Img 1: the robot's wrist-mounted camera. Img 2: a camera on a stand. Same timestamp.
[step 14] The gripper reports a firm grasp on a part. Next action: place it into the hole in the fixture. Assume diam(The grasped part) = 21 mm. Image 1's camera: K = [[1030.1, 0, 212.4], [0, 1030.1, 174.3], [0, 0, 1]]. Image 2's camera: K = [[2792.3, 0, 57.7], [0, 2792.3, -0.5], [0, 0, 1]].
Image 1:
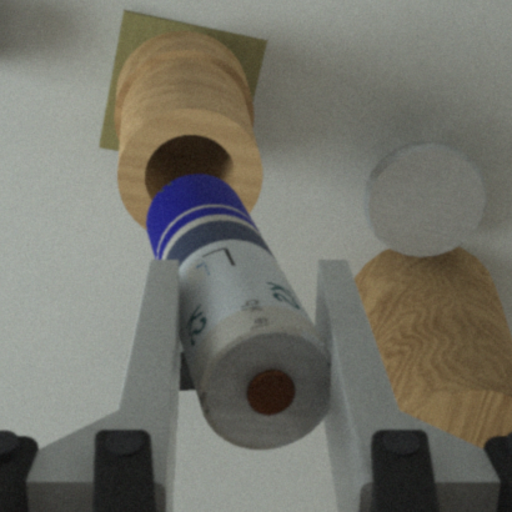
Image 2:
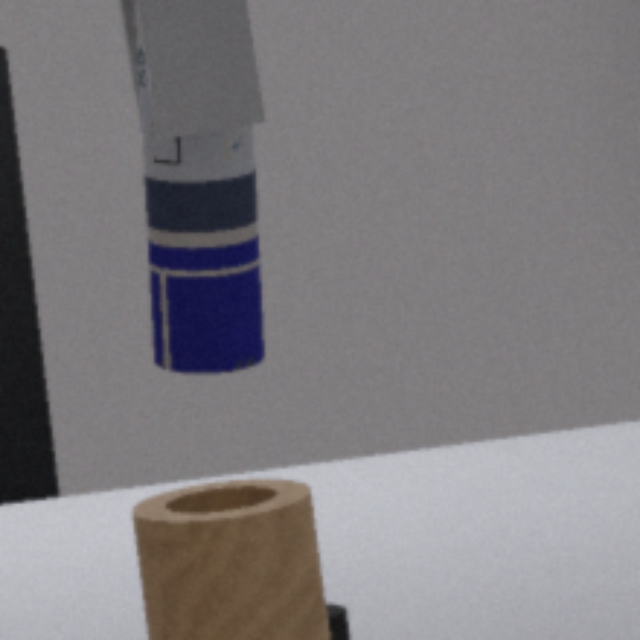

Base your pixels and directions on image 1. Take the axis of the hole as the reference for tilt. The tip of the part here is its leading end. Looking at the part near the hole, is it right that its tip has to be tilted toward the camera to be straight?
Yes
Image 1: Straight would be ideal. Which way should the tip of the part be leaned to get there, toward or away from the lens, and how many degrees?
Toward the lens, 3°
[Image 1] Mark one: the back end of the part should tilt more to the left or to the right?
left
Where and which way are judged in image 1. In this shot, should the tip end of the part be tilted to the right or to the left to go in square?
It should be tilted to the right.
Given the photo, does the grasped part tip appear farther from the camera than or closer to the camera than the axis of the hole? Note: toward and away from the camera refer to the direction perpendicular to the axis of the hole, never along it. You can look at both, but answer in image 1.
Closer
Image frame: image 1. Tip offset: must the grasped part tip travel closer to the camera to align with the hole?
No
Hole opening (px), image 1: (190, 177)
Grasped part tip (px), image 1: (195, 220)
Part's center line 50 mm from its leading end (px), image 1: (242, 328)
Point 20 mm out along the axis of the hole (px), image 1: (193, 212)
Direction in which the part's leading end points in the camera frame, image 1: [-0.17, -0.32, 0.93]
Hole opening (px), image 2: (221, 499)
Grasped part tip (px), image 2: (209, 360)
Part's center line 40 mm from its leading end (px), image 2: (198, 153)
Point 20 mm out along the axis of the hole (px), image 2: (207, 395)
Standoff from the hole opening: 27 mm
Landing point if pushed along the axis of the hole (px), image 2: (227, 498)
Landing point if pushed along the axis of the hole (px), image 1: (190, 173)
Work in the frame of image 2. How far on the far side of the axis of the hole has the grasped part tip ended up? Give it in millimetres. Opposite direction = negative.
0
